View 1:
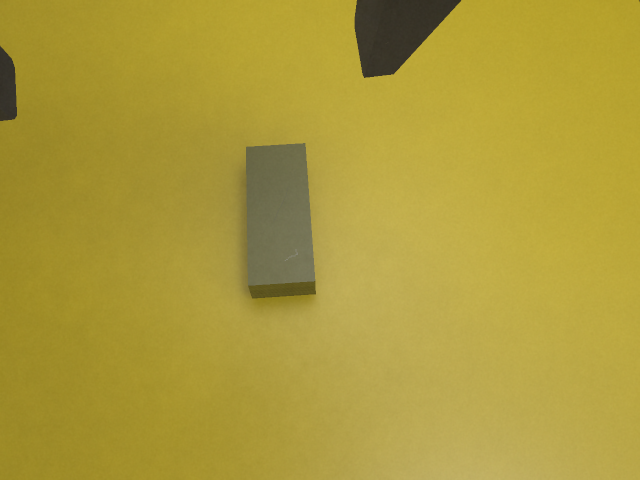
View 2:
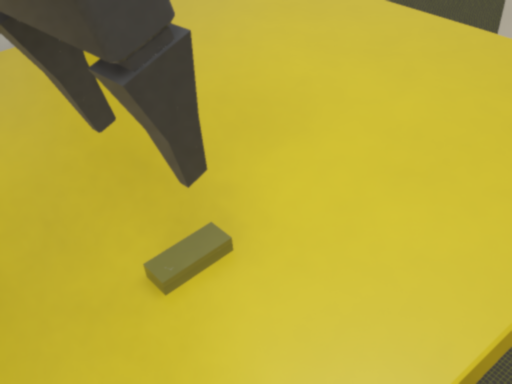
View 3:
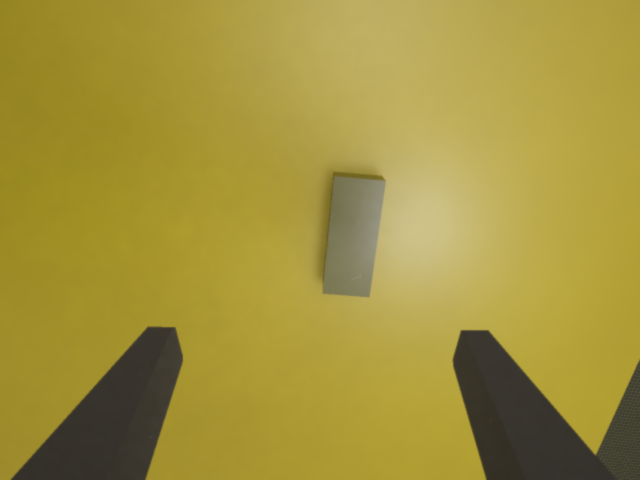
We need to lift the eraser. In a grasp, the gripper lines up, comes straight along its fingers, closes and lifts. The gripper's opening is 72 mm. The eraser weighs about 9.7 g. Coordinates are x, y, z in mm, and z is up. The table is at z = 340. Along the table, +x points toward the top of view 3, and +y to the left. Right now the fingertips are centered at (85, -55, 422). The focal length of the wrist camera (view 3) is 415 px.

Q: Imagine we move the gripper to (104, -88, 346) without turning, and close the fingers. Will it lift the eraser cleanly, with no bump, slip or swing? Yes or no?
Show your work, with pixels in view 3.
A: Open fingertips: (312, 200) and (485, 202)
Their height above the table: 6 mm
Way in: clear.
The fingers overlap it by 7 mm from their tips.
Width at the pads: 25 mm
Once gripped, the pads press on it head-on.
Weight: about 9.7 g
Center of mass: (351, 235)
The pads can hold that.
Answer: Yes
